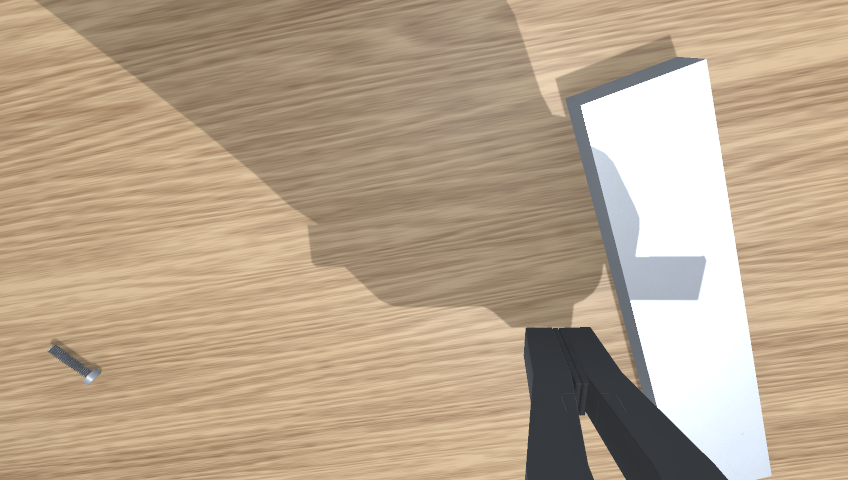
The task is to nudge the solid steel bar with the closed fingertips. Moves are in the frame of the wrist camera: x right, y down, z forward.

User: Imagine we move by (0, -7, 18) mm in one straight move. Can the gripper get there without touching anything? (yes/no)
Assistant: no
